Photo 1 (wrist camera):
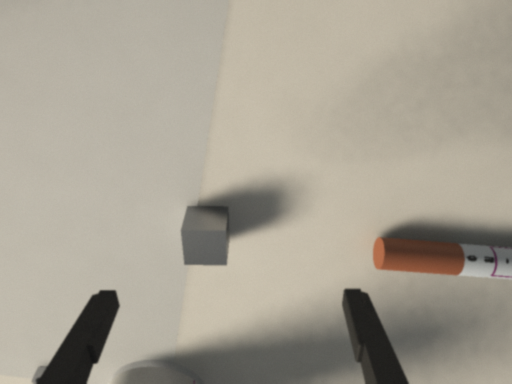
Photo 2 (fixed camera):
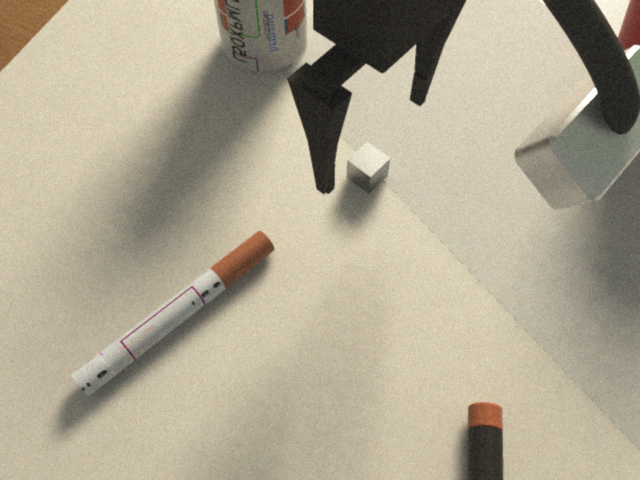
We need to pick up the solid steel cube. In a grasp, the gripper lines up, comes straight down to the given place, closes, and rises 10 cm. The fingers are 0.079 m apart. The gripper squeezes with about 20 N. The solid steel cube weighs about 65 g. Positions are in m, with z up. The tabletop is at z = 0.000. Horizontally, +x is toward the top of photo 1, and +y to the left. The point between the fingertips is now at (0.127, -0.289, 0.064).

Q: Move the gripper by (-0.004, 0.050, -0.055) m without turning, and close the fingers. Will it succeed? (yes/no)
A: no
